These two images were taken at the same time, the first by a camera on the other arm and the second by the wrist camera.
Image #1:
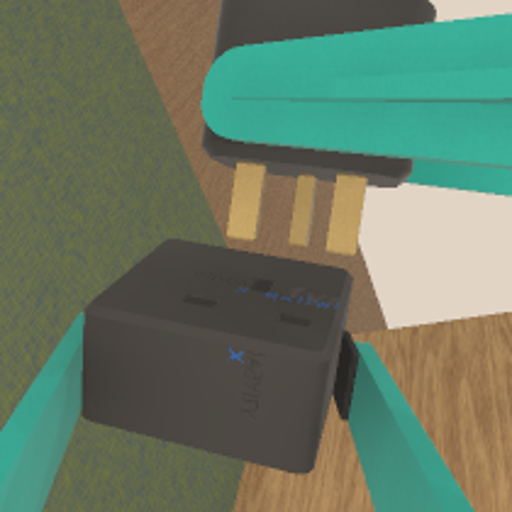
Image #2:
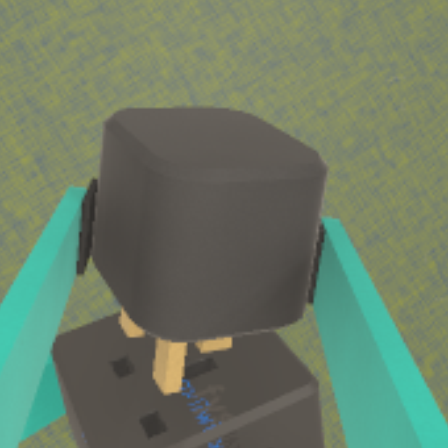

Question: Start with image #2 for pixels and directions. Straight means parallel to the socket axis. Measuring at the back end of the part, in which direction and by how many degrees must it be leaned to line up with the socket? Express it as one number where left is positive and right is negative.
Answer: +15°
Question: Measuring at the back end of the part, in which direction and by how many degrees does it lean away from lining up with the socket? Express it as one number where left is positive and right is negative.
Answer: -15°
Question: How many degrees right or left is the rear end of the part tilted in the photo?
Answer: 15° right.
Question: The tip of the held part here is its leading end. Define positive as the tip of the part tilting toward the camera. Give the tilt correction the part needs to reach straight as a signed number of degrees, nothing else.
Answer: -6
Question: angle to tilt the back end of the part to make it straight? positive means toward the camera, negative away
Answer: +6°
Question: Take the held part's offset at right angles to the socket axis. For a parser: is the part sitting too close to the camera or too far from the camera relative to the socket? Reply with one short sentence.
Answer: It is too close to the camera.
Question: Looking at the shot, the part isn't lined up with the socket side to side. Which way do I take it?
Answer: Left
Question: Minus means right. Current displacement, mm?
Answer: -4.4 mm
